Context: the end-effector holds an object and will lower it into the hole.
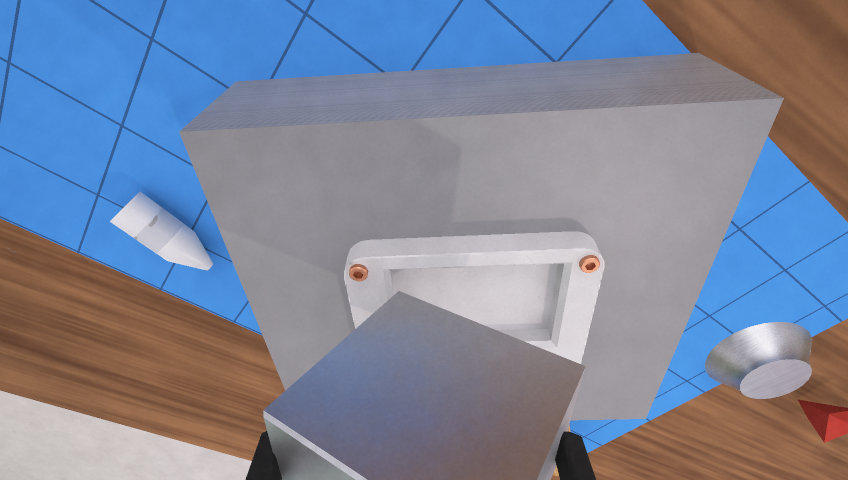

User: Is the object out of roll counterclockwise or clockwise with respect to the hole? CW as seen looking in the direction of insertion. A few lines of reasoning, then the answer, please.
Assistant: Across its leading end, its midline runs from (403, 334) to (569, 410)
Matched to the hole, that would run from (403, 337) to (570, 407)
So it's rolled about 2° clockwise
=> clockwise

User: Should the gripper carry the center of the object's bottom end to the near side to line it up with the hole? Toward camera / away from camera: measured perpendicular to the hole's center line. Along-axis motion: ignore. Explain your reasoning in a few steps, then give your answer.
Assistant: Leading end at (478, 369), hole at (476, 311)
Gap along the axis ≈ 30.0 mm
Pushed straight in, it lands at (471, 296)
Its miss has a component of 15.5 px to the near side
Scale that way ≈ 2.08 px/mm
Offset = 15.5 / 2.08 = 7.5 mm
=> no

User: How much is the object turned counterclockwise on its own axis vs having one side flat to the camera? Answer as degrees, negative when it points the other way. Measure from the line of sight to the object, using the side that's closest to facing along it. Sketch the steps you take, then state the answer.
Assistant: Across its leading end, its midline runs from (403, 334) to (569, 410)
Square to the camera, that would run from (407, 314) to (558, 429)
So it's rolled about 20° counterclockwise
=> 20

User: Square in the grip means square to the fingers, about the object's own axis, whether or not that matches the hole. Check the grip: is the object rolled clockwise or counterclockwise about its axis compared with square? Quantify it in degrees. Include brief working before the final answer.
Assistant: Across its leading end, its midline runs from (403, 334) to (569, 410)
Square in the fingers, that would run from (403, 335) to (569, 410)
So it's rolled about 0°
=> 0°

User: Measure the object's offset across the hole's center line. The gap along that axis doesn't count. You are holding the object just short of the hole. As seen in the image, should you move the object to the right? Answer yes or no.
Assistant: Yes

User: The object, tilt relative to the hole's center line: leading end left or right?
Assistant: right

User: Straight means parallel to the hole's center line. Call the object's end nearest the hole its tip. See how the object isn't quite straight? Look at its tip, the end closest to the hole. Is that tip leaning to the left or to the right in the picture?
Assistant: Right

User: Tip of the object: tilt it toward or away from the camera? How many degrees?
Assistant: Toward, 11°

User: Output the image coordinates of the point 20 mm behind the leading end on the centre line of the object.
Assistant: (443, 418)

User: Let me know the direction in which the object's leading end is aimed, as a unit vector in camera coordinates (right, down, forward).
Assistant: [0.54, -0.44, 0.72]

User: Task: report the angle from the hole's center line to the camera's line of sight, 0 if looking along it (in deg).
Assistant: 46

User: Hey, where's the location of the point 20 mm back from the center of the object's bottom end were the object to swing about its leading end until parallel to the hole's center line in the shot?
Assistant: (485, 434)
